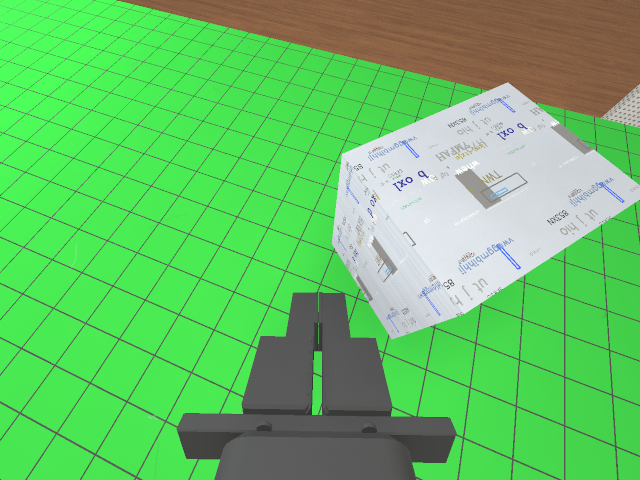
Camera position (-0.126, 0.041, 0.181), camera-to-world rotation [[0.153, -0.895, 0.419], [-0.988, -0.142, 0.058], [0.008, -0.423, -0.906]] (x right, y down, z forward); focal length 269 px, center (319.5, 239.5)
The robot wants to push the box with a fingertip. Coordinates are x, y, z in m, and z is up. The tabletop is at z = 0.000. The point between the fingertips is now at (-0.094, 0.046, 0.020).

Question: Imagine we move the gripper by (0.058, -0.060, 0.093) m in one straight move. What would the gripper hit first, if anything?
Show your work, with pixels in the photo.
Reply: Path of the gripper's tip: (318, 305) to (509, 116)
Height above the table: 0.020 m to 0.113 m
After 0.025 m, a finger hits the box at (373, 266).
Answer: The box

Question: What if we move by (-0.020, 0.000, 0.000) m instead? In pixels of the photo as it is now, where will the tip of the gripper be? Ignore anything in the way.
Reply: (313, 341)

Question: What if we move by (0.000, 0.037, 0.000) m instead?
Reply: (257, 295)

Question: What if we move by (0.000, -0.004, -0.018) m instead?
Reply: (324, 311)
